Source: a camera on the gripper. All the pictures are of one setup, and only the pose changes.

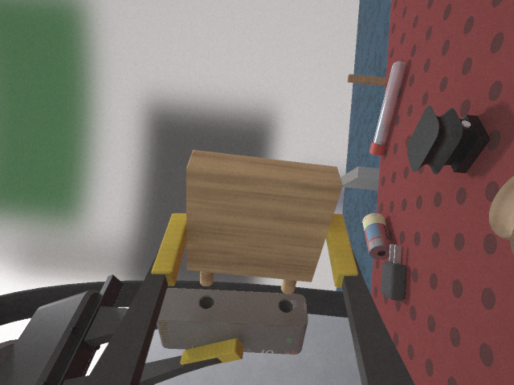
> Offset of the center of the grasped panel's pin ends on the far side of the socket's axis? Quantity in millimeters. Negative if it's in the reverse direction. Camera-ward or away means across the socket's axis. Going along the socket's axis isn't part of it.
+3
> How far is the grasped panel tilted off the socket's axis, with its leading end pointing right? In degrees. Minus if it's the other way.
-4
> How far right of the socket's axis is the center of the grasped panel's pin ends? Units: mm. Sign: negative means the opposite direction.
0
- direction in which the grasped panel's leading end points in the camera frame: [-0.12, 0.80, 0.59]

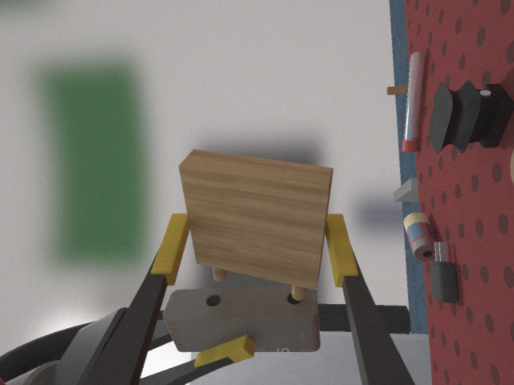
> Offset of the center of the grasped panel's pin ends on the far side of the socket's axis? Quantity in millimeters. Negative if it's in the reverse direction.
+4
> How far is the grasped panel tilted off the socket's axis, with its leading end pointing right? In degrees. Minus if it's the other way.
-6
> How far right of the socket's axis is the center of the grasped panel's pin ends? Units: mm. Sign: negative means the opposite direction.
+4
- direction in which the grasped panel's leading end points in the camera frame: [0.02, 0.81, 0.59]

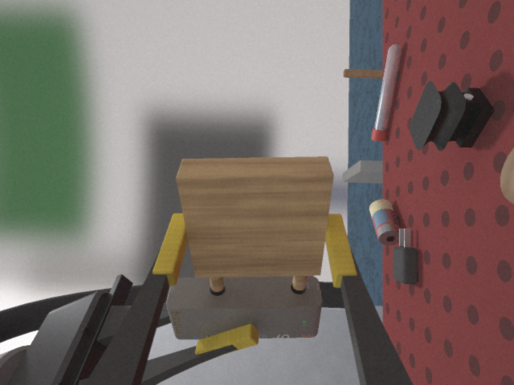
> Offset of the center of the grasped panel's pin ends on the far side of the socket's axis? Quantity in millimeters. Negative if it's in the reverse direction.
0
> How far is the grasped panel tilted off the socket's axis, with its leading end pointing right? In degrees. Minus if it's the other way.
0
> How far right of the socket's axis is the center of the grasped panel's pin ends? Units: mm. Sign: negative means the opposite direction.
0
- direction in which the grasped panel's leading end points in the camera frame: [0.02, 0.81, 0.59]
